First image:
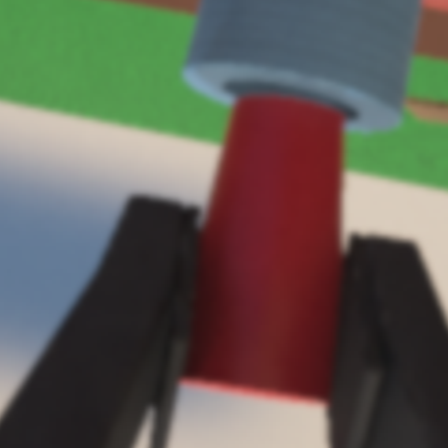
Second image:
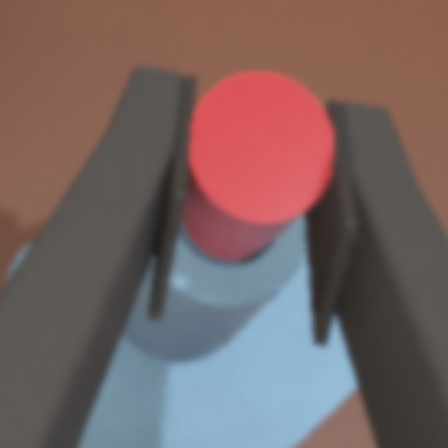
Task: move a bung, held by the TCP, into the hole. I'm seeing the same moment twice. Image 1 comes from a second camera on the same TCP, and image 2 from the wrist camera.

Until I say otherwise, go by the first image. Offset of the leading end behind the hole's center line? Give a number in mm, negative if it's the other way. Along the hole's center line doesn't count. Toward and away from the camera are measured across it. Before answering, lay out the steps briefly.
The first image: leading end at (289, 112), hole at (290, 101)
The second image: leading end at (228, 208), hole at (227, 203)
Let g be the gap along the axis, d the offset away from the first image's camera, and s the offset to the right in the first image
s ≈ 0.1 mm
In the first image it looks 1.5 mm out along the axis: 0.98 g + 0.2 d = 1.5
In the second image it looks -0.5 mm out along the axis: 0.34 g + 0.8 d - 0.5 s = -0.5
Solving: g = 1.8 mm, d = -1.3 mm
Final answer: -1.3
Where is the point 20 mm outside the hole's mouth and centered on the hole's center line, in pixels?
(259, 248)
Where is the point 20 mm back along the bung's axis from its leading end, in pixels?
(268, 262)
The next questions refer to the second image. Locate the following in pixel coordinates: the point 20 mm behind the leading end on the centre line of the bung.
(245, 175)
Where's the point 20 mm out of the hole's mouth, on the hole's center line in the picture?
(253, 164)
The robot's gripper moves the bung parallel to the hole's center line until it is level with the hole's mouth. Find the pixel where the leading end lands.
(226, 211)
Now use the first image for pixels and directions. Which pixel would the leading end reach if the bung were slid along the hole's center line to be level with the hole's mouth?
(291, 99)
